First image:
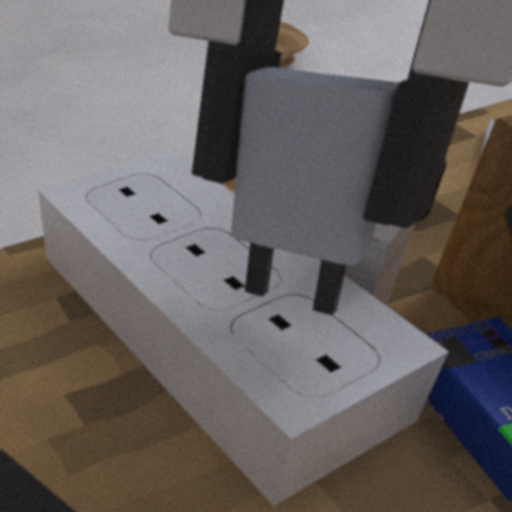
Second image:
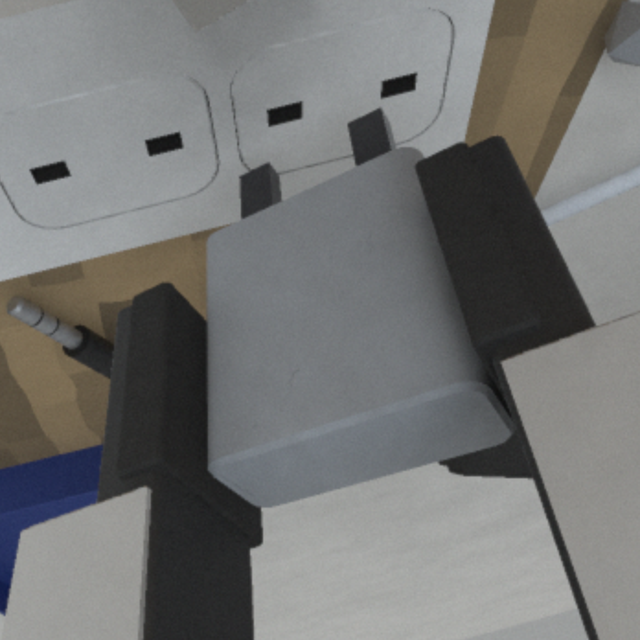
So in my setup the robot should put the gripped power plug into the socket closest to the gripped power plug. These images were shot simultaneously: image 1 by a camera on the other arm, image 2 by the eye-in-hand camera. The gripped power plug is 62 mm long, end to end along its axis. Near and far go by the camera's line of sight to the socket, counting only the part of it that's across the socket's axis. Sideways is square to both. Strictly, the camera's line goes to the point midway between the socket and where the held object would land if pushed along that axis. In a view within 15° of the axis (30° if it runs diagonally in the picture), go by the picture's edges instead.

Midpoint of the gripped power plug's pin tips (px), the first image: (289, 302)
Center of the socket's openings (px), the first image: (303, 342)
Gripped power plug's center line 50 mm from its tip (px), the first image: (316, 128)
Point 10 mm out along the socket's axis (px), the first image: (309, 317)
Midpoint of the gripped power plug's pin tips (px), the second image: (312, 148)
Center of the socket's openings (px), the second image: (341, 99)
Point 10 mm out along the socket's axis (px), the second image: (358, 137)
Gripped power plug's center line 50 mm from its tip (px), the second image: (345, 379)
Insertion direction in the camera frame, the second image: [-0.20, -0.81, 0.55]
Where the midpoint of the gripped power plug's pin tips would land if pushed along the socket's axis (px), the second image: (297, 111)
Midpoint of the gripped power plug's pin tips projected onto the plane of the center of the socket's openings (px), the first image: (284, 326)
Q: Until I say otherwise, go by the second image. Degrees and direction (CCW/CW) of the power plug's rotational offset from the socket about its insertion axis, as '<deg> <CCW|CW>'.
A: 25 CCW
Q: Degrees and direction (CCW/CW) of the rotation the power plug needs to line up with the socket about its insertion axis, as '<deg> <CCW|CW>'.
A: 25 CW
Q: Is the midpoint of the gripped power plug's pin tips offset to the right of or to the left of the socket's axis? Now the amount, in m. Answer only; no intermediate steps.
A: Left, 0.008 m
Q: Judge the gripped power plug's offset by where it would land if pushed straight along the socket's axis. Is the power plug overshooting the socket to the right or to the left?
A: left
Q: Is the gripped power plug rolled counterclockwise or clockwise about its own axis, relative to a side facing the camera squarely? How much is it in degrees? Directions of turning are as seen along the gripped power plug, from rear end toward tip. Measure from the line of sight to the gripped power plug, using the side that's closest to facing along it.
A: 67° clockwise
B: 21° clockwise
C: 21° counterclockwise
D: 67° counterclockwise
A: C
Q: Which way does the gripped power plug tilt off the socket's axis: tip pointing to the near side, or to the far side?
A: Far side
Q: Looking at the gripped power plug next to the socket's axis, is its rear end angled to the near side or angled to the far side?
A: Near side
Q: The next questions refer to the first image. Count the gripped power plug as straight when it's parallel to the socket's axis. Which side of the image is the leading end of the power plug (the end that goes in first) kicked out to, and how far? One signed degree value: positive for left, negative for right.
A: -3°
